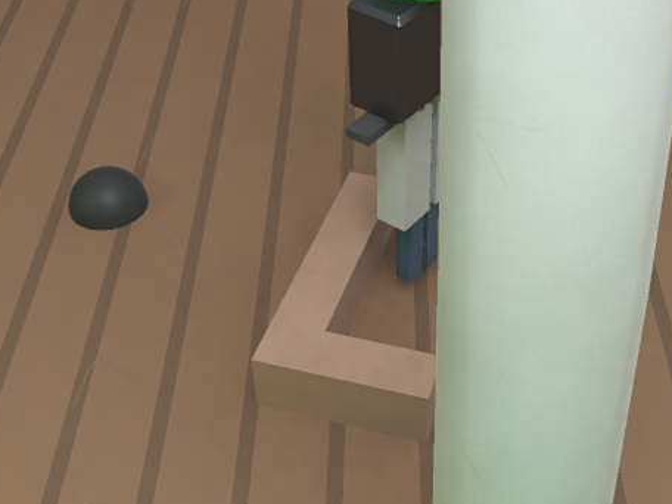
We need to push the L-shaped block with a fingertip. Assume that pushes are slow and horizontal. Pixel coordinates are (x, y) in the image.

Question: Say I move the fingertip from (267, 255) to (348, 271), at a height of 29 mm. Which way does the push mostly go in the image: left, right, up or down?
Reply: right

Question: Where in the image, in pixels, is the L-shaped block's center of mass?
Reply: (342, 311)

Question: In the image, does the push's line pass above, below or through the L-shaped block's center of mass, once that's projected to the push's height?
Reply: Above it

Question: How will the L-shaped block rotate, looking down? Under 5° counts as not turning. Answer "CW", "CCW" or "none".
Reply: CW
